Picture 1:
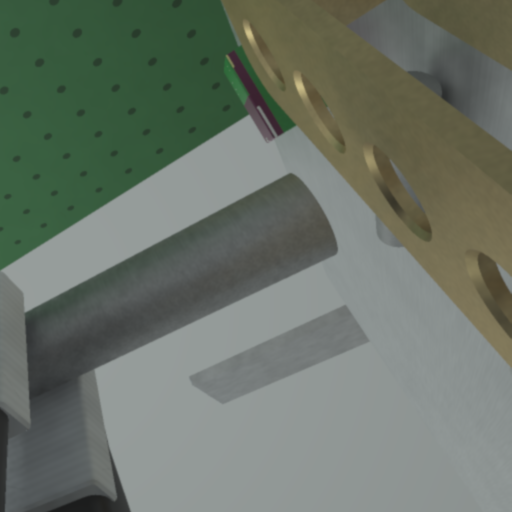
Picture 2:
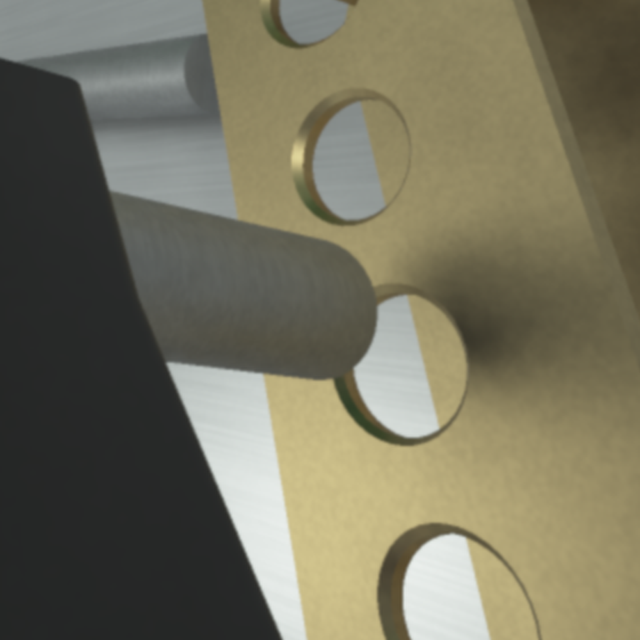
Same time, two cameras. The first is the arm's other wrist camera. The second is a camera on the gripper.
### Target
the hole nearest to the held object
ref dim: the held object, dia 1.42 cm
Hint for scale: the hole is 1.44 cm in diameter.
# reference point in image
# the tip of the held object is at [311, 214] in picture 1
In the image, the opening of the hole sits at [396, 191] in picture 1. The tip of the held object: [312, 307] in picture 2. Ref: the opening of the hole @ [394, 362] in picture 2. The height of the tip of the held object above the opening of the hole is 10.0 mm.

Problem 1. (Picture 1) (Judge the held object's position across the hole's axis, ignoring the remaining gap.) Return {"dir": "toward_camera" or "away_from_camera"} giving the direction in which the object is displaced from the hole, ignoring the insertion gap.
{"dir": "away_from_camera"}
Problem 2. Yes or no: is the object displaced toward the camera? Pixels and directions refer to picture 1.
No
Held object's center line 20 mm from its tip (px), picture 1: [188, 275]
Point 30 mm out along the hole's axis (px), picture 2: [170, 321]
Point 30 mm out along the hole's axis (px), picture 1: [197, 294]
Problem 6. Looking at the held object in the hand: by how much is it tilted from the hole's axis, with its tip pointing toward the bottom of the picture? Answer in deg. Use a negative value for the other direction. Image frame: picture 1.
+1
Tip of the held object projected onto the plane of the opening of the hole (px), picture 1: [380, 177]
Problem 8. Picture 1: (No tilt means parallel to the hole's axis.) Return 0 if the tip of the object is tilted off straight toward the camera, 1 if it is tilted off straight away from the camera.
1
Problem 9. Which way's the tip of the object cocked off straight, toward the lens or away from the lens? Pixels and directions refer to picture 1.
Away
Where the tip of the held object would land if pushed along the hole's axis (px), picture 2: [380, 321]
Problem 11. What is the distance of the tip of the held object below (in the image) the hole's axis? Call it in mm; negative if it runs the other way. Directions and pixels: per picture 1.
-3
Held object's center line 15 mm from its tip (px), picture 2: [214, 290]
